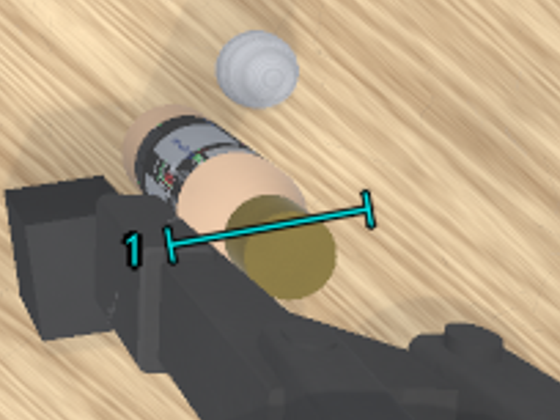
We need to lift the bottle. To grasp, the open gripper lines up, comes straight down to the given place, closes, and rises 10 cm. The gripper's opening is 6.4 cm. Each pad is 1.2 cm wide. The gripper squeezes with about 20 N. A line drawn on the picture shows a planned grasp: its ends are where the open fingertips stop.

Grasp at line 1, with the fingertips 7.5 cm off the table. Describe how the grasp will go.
It's held firmly, and lifts cleanly.
